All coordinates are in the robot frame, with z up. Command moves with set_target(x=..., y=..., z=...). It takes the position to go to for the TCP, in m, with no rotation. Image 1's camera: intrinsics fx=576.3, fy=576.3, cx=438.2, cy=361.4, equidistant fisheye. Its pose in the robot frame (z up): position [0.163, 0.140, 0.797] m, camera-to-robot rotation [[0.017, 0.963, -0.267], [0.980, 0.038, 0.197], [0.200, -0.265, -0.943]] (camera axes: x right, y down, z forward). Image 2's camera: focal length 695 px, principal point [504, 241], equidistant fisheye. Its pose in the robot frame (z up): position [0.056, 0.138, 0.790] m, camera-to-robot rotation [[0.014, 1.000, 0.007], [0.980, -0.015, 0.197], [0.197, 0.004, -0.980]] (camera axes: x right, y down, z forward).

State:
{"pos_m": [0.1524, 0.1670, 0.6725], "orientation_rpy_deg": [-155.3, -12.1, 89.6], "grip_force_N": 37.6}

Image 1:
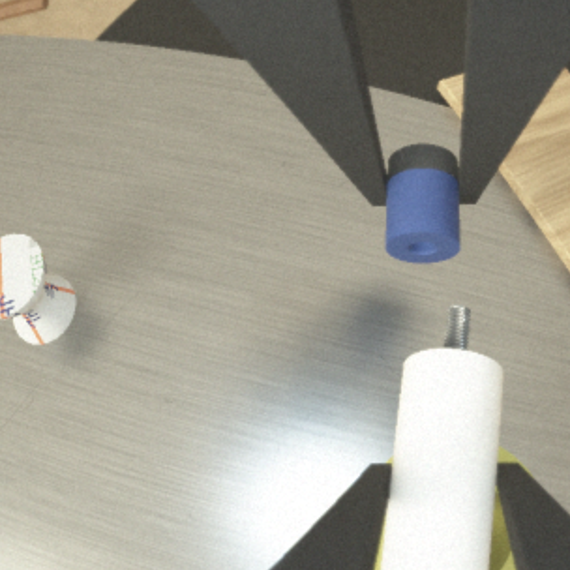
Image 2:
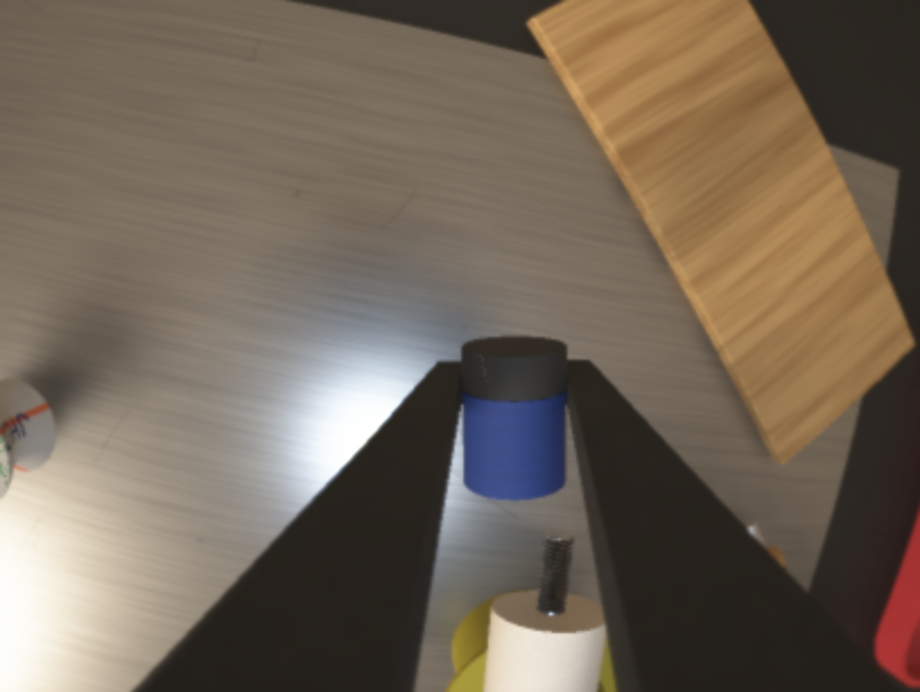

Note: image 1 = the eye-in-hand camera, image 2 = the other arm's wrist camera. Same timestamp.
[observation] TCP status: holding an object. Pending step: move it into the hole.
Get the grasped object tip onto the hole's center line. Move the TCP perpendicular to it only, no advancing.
set_target(x=0.1525, y=0.1574, z=0.6765)
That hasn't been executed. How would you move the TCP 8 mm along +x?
set_target(x=0.1604, y=0.1670, z=0.6725)
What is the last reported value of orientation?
[-155.3, -12.1, 89.6]
